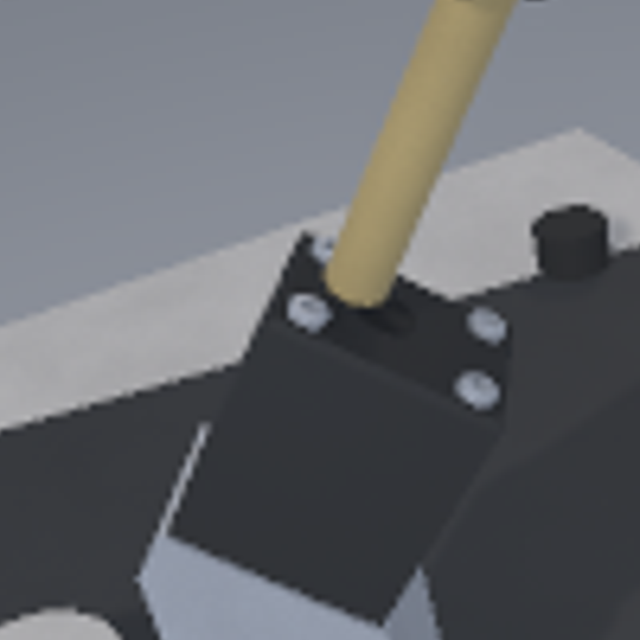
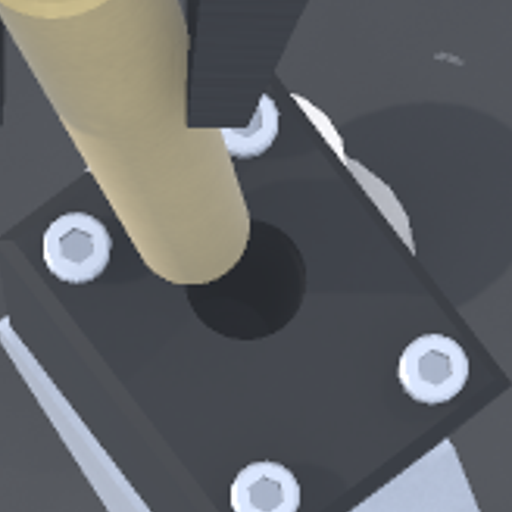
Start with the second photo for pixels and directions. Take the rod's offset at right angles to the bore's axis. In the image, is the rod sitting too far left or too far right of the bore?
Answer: Left
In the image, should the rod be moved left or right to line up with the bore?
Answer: Right
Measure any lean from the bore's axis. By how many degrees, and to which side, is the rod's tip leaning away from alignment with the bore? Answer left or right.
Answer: 8 degrees, right
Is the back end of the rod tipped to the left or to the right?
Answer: left
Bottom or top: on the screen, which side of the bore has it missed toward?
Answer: top
